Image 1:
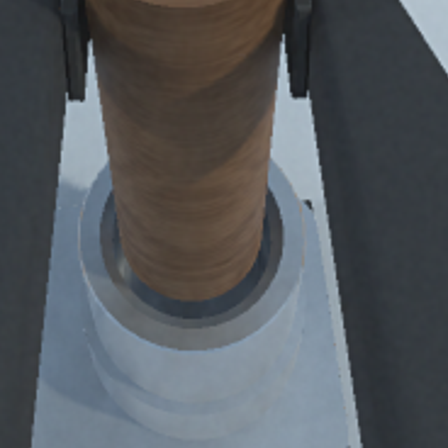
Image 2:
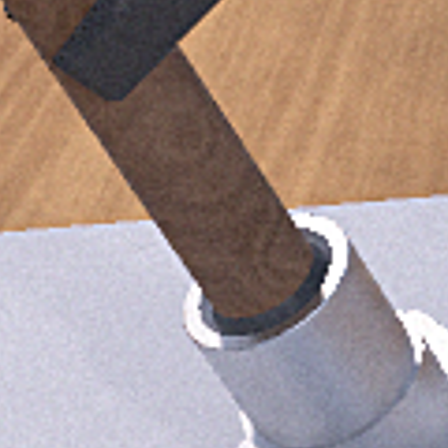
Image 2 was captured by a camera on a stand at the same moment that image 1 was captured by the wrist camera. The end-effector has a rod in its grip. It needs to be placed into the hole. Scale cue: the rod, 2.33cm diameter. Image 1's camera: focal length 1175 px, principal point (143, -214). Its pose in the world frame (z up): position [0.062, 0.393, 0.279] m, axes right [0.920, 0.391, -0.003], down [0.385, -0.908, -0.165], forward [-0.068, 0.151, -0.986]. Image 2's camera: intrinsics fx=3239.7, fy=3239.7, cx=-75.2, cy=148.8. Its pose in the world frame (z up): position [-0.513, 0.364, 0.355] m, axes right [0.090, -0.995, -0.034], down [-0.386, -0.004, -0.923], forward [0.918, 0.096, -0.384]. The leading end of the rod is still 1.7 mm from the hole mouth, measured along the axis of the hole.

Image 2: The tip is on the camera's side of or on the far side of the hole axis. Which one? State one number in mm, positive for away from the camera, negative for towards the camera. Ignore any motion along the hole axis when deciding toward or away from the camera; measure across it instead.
-0.1
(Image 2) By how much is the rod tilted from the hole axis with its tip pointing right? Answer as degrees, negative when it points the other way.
0
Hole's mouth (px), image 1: (191, 231)
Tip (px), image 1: (190, 226)
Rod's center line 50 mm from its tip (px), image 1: (187, 87)
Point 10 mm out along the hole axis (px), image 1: (190, 208)
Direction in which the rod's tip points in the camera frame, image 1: [0.04, 0.65, 0.76]
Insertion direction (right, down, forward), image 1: [0.04, 0.65, 0.76]
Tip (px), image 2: (260, 275)
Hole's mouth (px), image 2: (264, 281)
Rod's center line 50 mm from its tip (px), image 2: (143, 100)
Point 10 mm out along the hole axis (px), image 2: (242, 247)
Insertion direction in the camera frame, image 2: [0.51, 0.70, 0.50]
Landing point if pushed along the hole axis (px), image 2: (264, 281)
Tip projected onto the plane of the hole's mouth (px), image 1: (190, 230)
